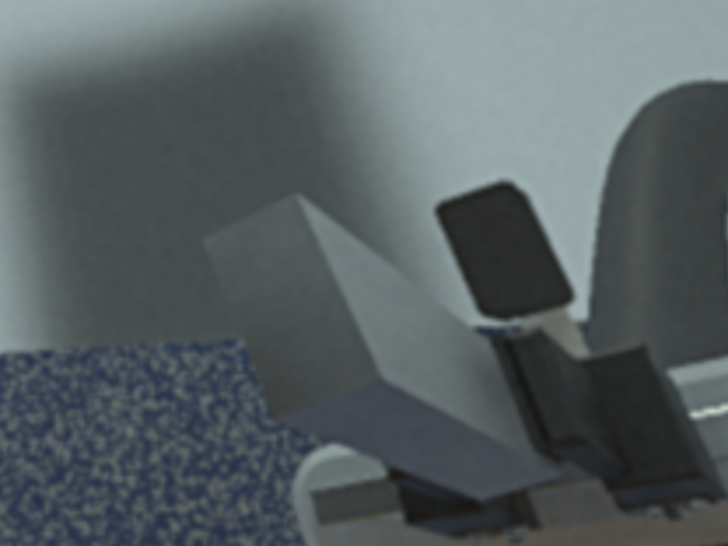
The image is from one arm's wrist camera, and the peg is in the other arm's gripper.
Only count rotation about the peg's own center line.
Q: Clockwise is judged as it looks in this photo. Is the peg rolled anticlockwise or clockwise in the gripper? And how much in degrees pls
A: 6.9° anticlockwise
